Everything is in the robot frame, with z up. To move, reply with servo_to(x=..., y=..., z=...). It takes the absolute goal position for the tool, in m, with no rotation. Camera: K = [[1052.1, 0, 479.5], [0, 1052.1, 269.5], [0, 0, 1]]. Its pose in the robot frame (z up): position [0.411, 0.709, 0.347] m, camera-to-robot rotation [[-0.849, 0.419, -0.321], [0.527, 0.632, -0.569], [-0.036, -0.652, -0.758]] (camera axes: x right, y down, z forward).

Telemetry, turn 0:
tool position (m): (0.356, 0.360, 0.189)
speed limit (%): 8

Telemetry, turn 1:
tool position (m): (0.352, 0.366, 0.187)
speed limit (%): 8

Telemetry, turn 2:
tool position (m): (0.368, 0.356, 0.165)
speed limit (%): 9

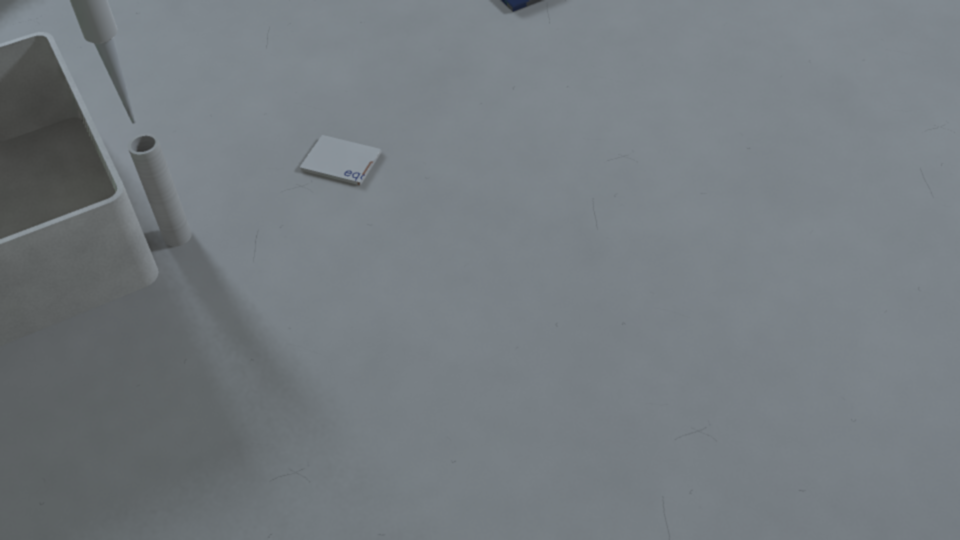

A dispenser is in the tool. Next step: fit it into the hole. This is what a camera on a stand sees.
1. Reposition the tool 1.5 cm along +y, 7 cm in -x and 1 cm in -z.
servo_to(x=0.298, y=0.371, z=0.155)

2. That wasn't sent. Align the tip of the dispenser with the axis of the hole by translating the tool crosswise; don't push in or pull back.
servo_to(x=0.367, y=0.355, z=0.165)

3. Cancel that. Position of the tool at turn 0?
(0.356, 0.360, 0.189)

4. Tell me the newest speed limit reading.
9%
